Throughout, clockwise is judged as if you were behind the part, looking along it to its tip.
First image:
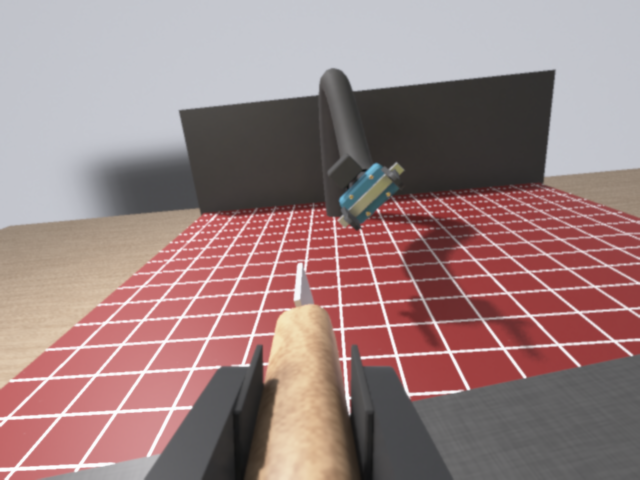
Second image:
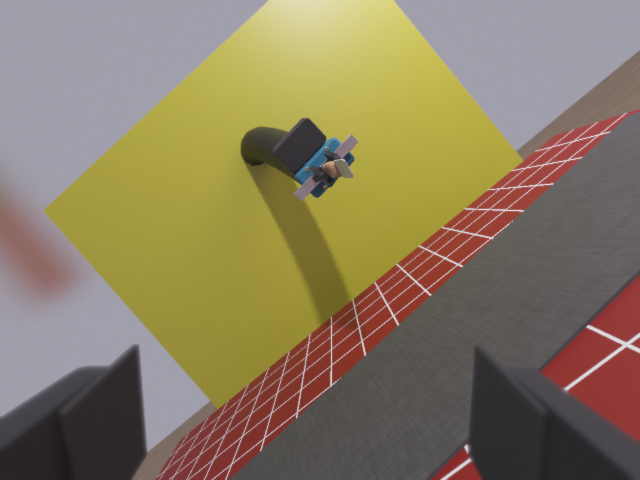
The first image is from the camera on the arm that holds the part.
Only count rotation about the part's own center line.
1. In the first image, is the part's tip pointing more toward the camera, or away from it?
Away
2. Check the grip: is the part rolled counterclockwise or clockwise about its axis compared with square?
Counterclockwise
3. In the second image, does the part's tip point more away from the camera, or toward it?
Toward
